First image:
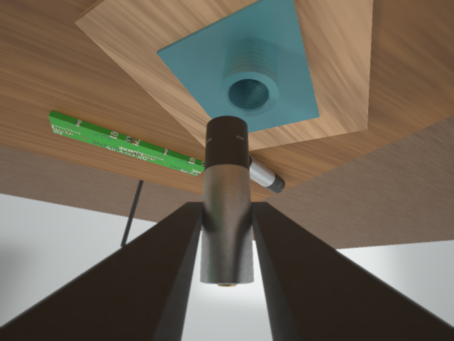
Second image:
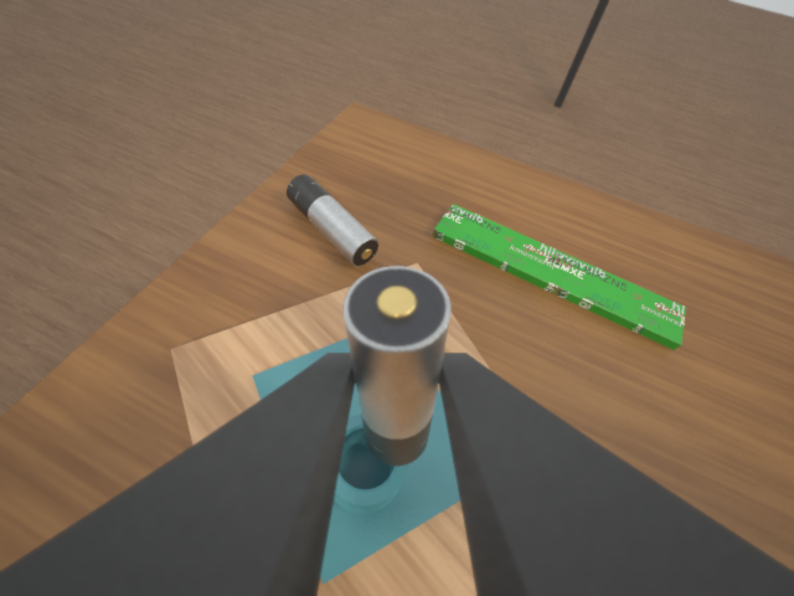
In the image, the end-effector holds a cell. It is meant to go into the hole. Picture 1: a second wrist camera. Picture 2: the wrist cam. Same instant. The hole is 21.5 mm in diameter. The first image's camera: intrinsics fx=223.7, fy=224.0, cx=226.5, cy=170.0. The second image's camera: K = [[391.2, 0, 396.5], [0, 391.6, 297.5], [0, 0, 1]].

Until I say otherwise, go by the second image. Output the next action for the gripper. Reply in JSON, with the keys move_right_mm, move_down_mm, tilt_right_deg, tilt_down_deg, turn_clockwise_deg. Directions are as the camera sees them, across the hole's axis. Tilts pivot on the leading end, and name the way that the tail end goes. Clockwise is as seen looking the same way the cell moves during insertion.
{"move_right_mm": -9.4, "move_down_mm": 3.4, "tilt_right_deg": 6, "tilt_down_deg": 4, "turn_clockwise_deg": 0}
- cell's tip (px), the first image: (226, 127)
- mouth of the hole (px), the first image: (248, 96)
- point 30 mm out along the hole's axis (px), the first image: (244, 145)
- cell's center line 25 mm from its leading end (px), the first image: (226, 173)
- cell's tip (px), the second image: (397, 433)
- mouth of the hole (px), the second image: (366, 456)
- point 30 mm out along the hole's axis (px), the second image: (369, 432)
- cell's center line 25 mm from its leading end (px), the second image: (397, 401)
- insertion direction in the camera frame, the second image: [-0.10, 0.57, 0.82]
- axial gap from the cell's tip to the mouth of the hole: 18.3 mm
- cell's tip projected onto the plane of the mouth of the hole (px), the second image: (392, 447)
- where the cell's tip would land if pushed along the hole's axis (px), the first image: (230, 100)

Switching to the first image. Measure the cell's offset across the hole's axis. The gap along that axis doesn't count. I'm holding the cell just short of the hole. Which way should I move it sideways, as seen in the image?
Right.
